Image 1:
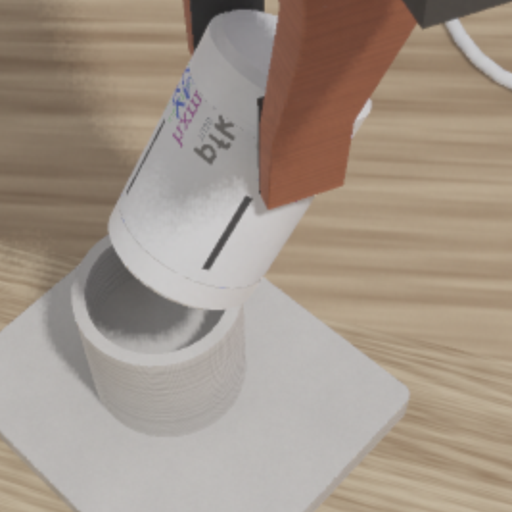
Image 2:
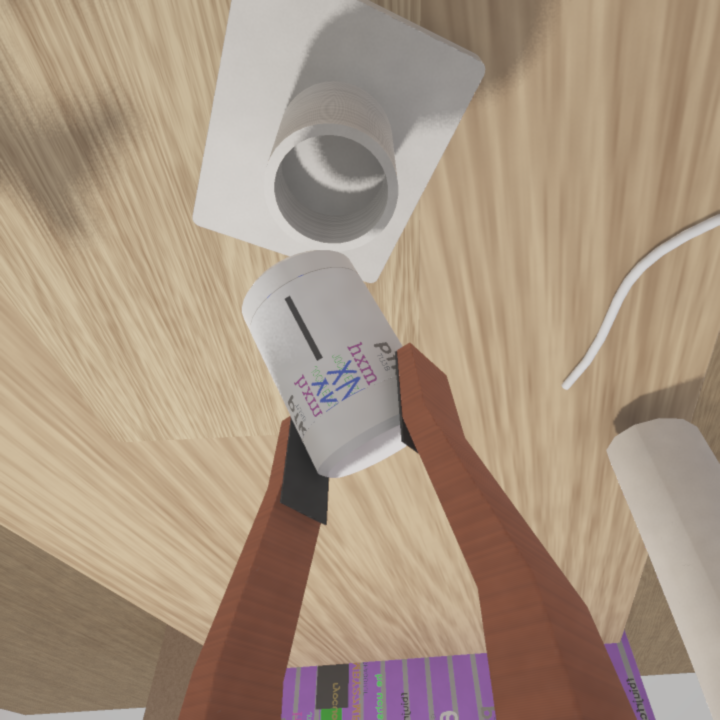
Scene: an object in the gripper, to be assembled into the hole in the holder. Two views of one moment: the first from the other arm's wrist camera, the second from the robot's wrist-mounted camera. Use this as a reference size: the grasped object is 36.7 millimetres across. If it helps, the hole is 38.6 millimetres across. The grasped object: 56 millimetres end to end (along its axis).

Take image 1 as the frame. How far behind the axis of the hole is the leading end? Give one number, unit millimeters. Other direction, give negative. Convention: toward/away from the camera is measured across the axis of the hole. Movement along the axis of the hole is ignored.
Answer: -15
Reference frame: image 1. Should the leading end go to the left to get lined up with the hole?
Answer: Yes
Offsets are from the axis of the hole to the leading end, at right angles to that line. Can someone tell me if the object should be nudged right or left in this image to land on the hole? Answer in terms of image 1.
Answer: It should be nudged left.
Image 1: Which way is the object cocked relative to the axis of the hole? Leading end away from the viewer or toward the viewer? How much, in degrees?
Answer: Toward, 16°
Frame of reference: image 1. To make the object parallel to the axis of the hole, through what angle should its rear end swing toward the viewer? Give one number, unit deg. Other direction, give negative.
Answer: 16
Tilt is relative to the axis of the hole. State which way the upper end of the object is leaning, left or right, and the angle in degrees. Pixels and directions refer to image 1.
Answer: Right, 31 degrees
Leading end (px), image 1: (179, 257)
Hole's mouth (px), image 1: (156, 289)
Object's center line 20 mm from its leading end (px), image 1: (217, 191)
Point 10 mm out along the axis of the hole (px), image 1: (153, 268)
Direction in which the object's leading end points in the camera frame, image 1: [-0.41, 0.73, 0.54]
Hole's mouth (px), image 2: (331, 193)
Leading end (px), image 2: (296, 287)
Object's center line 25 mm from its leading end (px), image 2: (332, 354)
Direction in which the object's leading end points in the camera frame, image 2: [-0.46, -0.81, 0.36]
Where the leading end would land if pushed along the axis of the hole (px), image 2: (305, 228)
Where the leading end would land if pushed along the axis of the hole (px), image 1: (188, 334)
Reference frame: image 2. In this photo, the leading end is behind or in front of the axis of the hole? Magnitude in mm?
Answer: Behind, 15 mm
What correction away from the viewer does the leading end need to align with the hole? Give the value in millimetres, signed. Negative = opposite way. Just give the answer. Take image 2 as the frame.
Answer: -15
